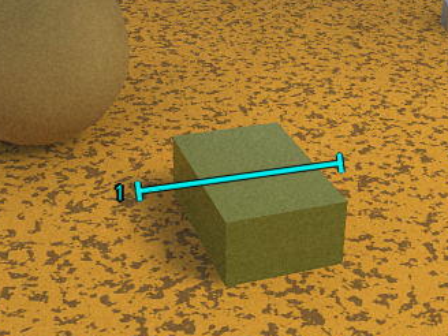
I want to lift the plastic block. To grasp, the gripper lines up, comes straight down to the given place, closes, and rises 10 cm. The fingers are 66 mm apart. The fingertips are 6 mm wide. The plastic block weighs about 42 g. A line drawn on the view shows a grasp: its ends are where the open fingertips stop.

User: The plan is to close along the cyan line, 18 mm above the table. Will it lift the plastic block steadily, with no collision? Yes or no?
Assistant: Yes
